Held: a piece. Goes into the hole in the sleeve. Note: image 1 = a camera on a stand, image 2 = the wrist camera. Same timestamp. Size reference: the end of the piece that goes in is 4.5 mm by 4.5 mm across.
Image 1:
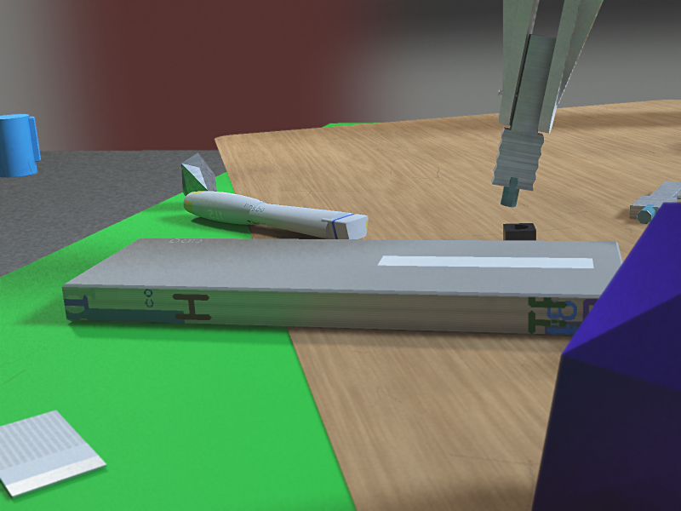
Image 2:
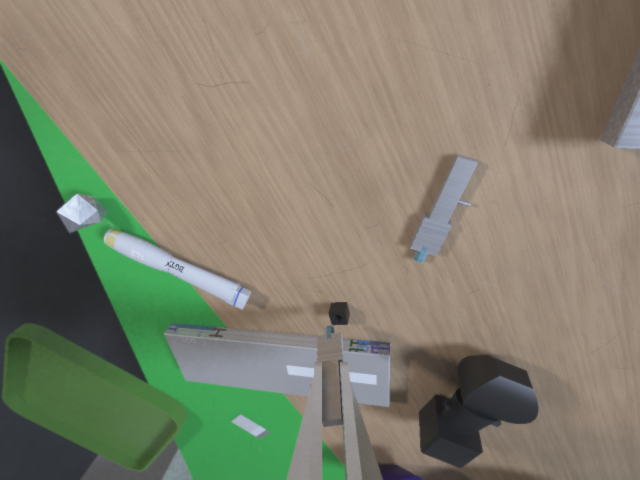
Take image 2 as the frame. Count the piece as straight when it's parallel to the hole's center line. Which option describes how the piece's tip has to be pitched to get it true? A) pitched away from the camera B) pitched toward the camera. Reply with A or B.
B
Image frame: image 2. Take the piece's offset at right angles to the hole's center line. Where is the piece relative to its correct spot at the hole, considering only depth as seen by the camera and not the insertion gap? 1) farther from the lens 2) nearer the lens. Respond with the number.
1
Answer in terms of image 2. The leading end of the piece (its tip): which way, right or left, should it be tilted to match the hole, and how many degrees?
Right, 11°
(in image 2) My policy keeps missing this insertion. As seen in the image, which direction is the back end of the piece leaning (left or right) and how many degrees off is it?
Right, 11 degrees
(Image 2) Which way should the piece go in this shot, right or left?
It should go right.
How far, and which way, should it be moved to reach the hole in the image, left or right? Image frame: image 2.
3.1 mm right
